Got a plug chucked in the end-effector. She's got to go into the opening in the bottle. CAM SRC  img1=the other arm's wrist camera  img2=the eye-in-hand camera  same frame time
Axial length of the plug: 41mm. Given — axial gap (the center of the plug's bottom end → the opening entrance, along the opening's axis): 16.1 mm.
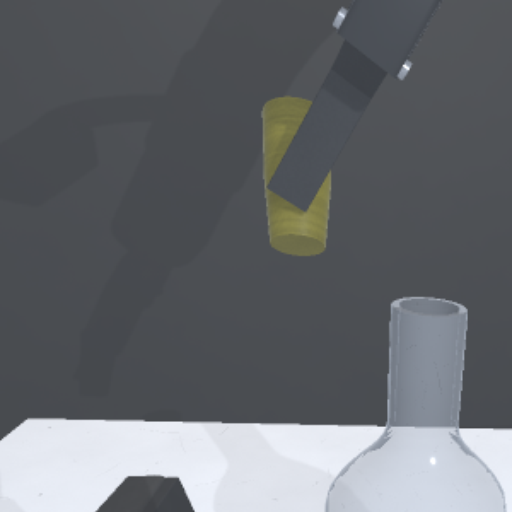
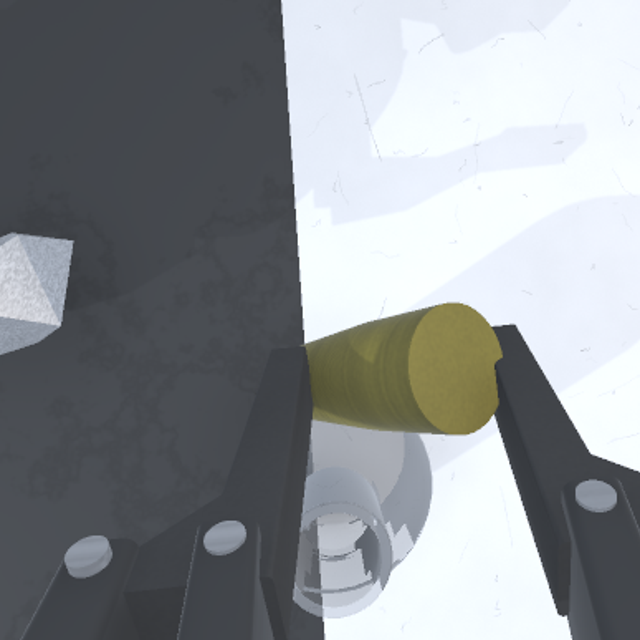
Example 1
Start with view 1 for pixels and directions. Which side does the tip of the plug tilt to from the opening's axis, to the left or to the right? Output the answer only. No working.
Right

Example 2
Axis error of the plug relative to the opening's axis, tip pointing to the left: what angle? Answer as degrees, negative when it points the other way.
-2

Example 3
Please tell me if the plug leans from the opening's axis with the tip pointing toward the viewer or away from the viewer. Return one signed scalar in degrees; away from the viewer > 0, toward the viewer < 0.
-33

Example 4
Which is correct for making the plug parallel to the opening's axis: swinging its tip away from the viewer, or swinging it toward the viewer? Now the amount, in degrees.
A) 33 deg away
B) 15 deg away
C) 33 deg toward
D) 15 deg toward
A
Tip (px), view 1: (298, 245)
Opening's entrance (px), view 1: (429, 306)
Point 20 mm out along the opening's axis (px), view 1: (433, 244)
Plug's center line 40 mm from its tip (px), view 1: (298, 122)
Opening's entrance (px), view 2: (336, 559)
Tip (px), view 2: (316, 380)
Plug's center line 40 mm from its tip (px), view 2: (452, 368)
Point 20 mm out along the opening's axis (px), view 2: (338, 593)
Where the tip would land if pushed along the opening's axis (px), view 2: (317, 376)
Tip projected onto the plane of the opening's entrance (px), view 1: (299, 298)
